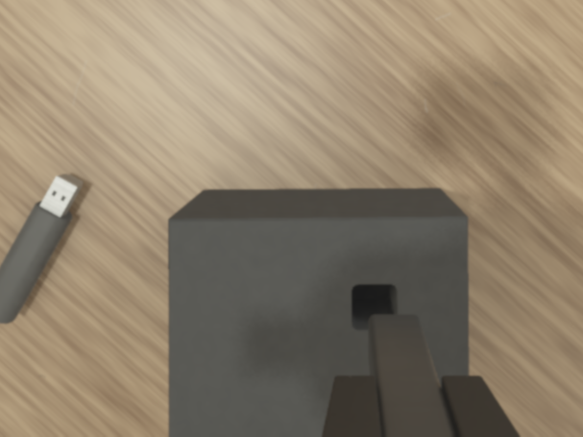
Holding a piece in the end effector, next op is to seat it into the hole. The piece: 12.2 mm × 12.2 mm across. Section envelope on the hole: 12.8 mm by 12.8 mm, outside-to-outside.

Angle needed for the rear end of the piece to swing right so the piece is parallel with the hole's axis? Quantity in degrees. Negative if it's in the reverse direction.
+1

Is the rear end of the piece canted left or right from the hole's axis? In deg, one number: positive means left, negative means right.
+1

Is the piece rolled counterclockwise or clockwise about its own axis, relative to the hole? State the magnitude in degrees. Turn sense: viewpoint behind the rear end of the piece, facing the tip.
0°

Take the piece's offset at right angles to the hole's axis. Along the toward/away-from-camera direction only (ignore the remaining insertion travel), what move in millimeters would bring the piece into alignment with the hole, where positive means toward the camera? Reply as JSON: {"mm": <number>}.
{"mm": -1.8}

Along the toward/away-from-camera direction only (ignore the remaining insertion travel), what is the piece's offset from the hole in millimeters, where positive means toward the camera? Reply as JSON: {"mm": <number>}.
{"mm": 1.8}

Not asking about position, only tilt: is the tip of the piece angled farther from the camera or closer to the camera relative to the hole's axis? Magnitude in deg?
0°
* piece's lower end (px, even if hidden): [393, 338]
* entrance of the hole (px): [374, 307]
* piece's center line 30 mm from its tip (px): [408, 414]
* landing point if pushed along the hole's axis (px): [384, 298]
